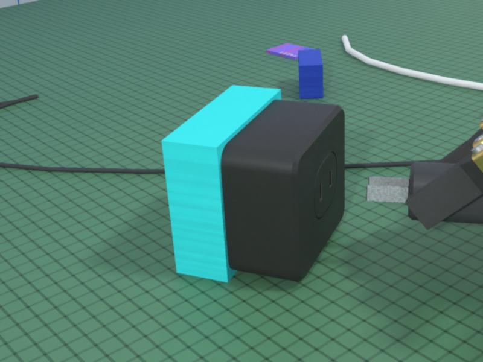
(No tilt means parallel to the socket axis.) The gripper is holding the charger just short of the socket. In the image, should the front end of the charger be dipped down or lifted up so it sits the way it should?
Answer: up
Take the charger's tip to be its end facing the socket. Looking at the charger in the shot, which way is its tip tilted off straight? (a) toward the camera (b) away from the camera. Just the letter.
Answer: a
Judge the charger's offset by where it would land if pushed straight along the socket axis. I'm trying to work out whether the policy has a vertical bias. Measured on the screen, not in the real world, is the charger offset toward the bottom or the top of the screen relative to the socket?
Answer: Top
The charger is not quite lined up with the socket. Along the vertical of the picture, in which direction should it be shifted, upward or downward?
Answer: Downward
